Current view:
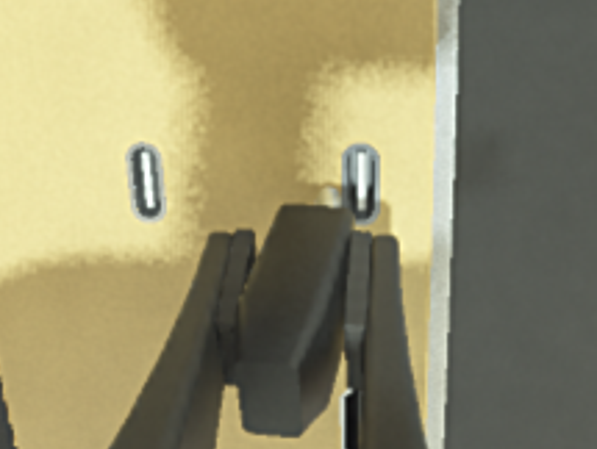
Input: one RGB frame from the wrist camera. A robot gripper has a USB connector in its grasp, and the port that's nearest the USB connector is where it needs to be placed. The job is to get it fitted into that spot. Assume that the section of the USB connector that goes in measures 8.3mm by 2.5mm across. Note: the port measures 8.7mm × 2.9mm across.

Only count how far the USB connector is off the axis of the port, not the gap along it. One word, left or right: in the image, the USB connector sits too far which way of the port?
left
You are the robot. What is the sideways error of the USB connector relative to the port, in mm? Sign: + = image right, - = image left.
-3 mm
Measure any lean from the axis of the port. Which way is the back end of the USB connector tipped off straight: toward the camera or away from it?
The back end is tipped away from the camera.
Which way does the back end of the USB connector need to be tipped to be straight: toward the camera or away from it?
The back end needs to be tipped toward the camera.
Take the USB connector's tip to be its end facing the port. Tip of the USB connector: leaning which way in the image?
Right
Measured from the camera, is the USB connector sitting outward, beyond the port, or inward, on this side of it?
Outward
